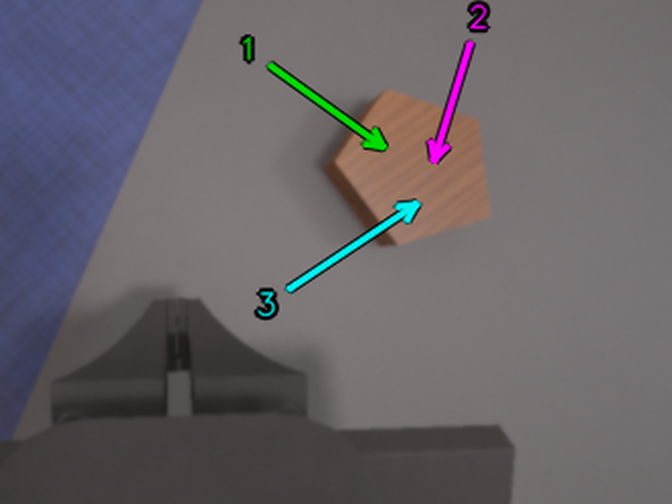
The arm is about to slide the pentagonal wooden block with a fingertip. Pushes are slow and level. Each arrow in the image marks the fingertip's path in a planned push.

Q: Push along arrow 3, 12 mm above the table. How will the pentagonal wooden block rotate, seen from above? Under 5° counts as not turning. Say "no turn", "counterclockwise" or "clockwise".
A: counterclockwise
